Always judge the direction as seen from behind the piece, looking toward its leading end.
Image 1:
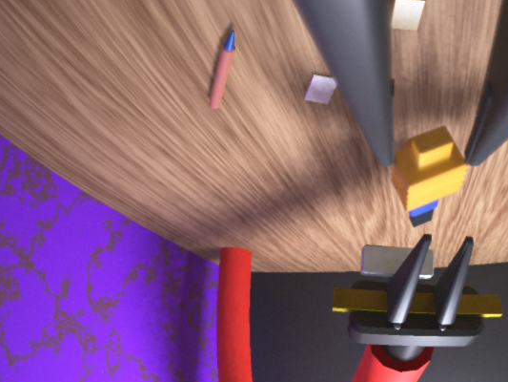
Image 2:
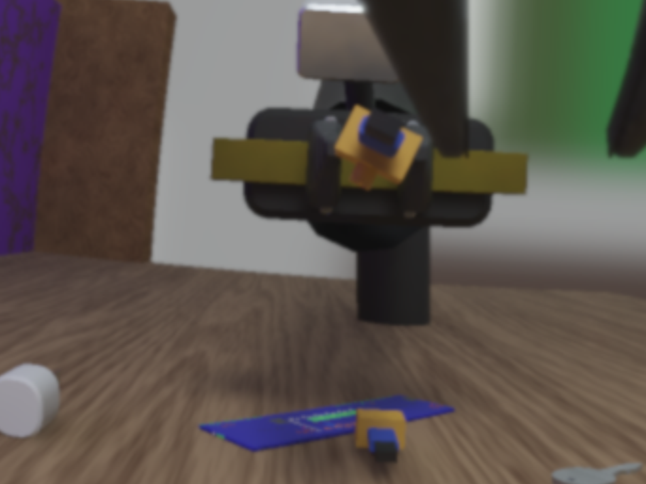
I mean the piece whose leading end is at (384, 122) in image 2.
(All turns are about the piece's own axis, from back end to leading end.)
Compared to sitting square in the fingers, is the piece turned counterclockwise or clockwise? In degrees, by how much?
Counterclockwise, 23 deg
